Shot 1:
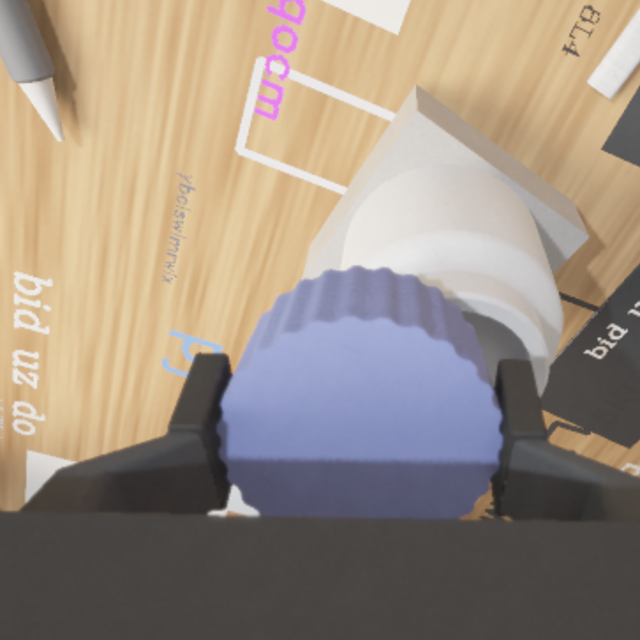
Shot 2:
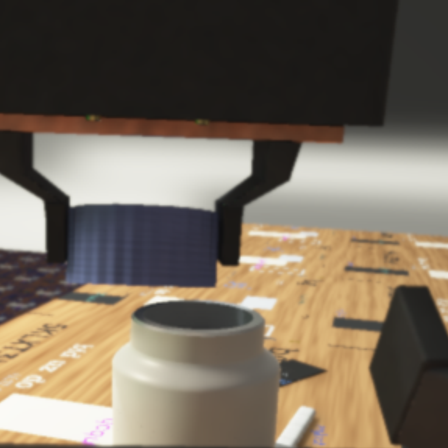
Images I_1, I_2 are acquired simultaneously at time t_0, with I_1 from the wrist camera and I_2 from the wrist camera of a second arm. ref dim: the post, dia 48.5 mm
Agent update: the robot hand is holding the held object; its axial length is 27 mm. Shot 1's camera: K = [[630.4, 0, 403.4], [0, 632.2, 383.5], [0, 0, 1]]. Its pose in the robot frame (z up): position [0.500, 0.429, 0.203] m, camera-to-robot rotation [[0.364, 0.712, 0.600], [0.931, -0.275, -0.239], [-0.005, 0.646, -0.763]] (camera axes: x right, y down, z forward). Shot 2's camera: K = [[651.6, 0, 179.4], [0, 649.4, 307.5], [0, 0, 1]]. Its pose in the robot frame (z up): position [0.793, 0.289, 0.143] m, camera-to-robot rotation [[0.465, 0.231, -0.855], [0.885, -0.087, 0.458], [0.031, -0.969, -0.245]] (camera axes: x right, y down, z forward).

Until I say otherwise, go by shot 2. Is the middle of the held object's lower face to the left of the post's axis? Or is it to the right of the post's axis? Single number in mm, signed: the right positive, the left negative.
-21
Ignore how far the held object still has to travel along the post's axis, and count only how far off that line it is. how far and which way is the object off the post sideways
21 mm left
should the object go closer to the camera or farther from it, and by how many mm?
closer to the camera, 5 mm
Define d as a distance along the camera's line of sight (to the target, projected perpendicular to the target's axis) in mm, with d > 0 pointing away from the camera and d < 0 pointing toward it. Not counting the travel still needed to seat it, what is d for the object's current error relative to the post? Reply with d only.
5
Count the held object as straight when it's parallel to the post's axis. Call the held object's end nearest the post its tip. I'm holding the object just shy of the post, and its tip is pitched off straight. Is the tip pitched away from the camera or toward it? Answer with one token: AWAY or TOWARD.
TOWARD
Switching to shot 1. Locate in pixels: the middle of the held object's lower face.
(365, 380)
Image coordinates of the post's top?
(450, 378)
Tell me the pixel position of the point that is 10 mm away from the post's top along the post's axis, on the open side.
(452, 405)
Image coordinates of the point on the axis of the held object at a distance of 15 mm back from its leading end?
(363, 415)
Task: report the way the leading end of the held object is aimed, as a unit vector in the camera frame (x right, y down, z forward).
[-0.02, -0.49, 0.87]
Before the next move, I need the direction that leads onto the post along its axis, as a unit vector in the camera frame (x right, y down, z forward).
[0.01, -0.65, 0.76]
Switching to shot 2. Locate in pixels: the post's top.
(198, 314)
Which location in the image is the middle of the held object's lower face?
(141, 284)
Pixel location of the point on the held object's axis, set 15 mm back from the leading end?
(143, 243)
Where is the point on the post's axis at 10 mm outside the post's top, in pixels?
(199, 287)
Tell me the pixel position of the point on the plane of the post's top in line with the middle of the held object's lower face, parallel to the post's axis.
(141, 309)
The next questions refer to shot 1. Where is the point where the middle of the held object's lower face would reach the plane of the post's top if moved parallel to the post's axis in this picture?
(367, 355)
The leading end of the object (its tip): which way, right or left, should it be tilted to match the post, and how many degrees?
Right, 2°
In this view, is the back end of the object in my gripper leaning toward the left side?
No
